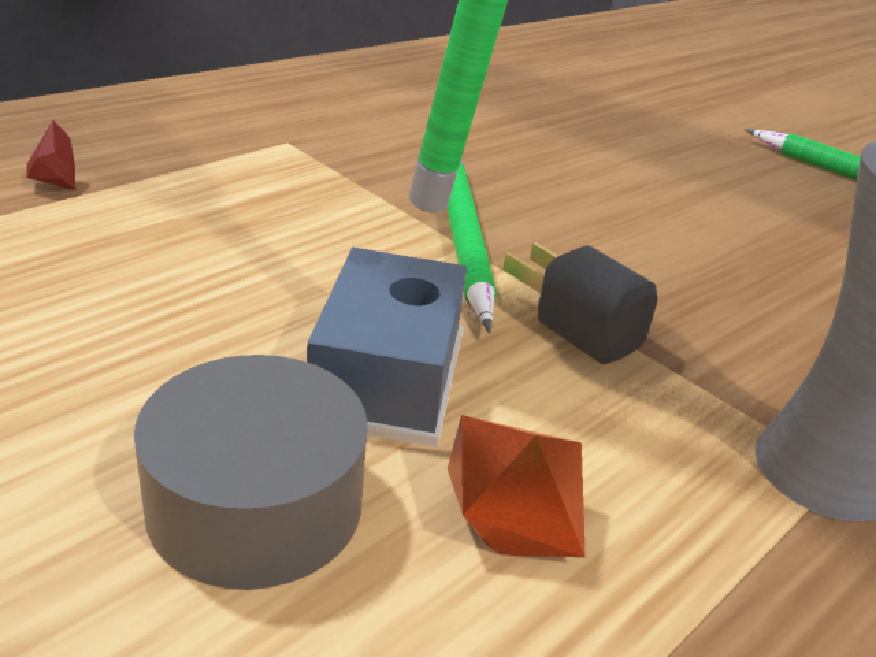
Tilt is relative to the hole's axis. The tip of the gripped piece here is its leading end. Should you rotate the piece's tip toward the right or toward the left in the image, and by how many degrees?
Toward the right, 8°
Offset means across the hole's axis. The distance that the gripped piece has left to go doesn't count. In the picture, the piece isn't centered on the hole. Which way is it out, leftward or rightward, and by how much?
Rightward, 0.9 mm
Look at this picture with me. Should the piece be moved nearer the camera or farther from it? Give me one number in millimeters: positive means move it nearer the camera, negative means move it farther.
+1.5 mm
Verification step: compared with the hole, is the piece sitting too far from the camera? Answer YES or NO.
YES
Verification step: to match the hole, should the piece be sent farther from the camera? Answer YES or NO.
NO
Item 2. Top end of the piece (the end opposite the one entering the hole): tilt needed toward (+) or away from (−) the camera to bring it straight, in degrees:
-3°
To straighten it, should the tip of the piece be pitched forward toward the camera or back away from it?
The tip should be pitched forward toward the camera.
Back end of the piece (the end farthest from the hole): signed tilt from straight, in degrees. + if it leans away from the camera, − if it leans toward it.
-3°
